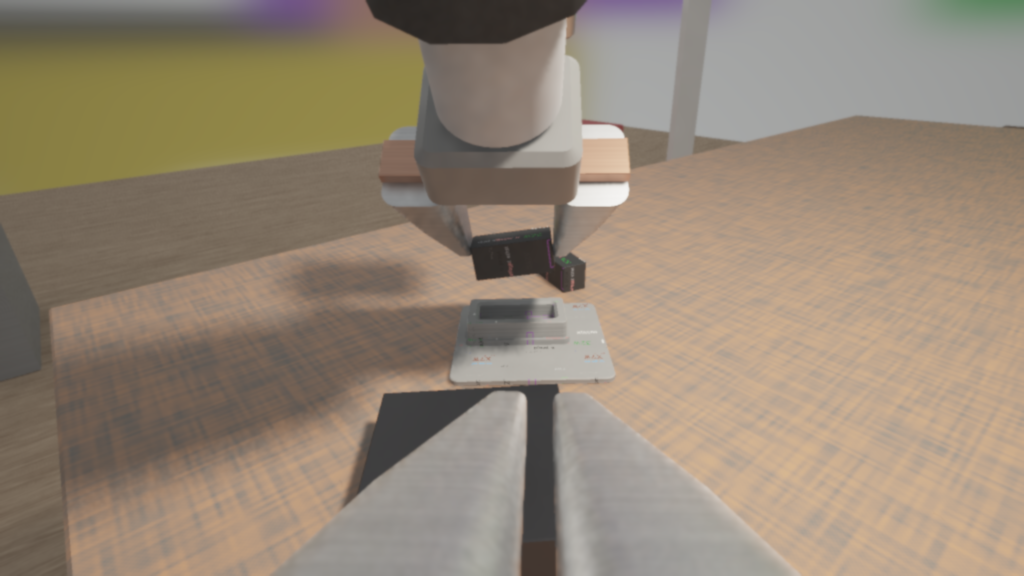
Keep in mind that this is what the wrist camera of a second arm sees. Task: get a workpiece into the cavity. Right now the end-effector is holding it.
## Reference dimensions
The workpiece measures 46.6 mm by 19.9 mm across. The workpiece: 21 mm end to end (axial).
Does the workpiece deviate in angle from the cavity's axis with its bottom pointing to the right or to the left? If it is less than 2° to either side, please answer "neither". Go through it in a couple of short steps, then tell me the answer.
Bottom at (516, 269)
20 mm back along its center line: (510, 238)
If it were straight, that would be at (515, 237)
The difference has a component of 4.5 px to the left
At about 1.72 px/mm, that's 4.5 / 1.72 = 2.6 mm
Its back end leans asin(2.6 / 20) = 7° that way, so its bottom points to the right
=> right
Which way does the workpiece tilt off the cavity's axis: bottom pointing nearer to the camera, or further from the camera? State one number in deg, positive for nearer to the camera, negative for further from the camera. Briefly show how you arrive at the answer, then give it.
If it were straight, the workpiece would be seen about 67° from end-on
It's seen about 66° from end-on
Its back end leans 67 - 66 = 1° nearer to the camera, so its bottom points further from the camera
=> -1
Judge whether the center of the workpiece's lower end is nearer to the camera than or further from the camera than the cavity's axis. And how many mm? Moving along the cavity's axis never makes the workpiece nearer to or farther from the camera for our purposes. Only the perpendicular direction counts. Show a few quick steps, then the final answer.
Bottom at (516, 269), cavity at (516, 309)
Gap along the axis ≈ 27.9 mm
Pushed straight in, it lands at (516, 310)
Its miss has a component of 1.0 px nearer to the camera
Scale that way ≈ 0.75 px/mm
Offset = 1.0 / 0.75 = 1.3 mm
=> nearer, 1.3 mm
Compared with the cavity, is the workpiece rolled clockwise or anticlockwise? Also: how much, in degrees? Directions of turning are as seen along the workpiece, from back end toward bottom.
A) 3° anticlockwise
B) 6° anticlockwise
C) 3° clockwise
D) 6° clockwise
C
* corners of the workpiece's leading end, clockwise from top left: (479, 267), (554, 258), (555, 271), (476, 281)
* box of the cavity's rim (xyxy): [477, 301, 555, 318]
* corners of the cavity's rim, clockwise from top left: (479, 303), (553, 301), (555, 316), (477, 318)
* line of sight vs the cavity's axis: 62°
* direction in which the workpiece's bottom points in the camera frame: [0.14, 0.89, 0.44]
